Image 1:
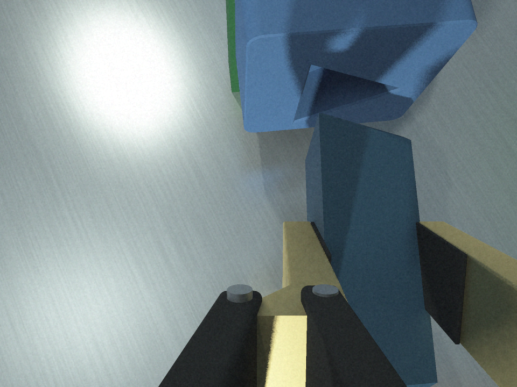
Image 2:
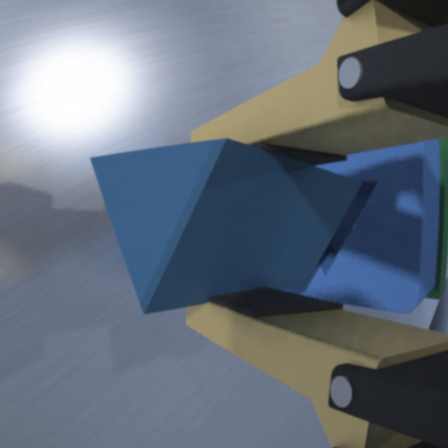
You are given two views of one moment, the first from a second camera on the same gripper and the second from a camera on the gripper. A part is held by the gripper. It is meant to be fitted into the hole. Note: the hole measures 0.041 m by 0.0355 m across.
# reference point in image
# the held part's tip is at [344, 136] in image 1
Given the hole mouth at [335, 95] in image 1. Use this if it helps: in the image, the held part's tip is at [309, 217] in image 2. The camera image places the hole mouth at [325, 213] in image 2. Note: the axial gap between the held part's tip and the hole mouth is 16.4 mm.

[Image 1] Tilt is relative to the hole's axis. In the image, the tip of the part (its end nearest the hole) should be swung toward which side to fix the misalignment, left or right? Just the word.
left
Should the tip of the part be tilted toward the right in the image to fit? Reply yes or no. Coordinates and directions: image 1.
no
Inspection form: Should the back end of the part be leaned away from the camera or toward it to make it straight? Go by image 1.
The back end should be leaned 4° away from the camera.
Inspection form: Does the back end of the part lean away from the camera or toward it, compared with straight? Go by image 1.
The back end leans 4° toward the camera.
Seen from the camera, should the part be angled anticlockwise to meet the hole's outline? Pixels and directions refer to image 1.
No
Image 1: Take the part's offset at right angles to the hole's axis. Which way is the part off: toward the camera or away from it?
Toward the camera, 1 mm.
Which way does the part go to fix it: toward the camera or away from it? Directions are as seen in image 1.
Away from the camera, 1 mm.
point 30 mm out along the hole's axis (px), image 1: [349, 175]
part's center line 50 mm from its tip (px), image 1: [353, 286]
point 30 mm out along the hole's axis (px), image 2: [286, 220]
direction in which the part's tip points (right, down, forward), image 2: [0.67, 0.02, 0.74]
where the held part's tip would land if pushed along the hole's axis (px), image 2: [328, 214]
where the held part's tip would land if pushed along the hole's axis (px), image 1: [336, 93]
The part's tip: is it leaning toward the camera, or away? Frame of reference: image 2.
away
